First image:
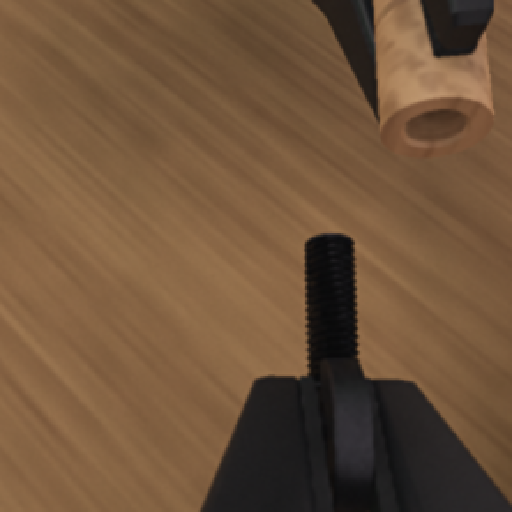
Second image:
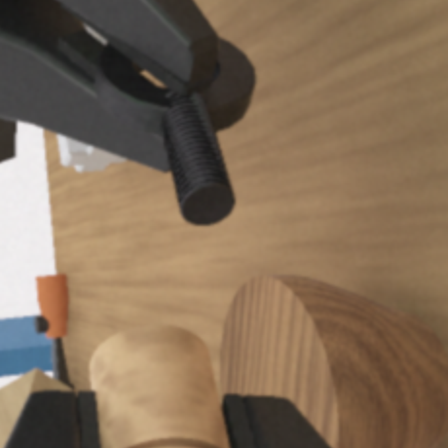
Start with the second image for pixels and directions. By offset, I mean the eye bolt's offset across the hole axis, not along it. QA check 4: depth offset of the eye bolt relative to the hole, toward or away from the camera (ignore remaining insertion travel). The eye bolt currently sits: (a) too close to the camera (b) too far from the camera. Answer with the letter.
a
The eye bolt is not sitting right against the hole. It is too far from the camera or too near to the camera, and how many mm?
Too near to the camera, by 9.3 mm.
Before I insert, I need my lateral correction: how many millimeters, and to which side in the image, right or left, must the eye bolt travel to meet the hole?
9.0 mm, left
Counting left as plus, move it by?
9.0 mm
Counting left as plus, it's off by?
-9.0 mm
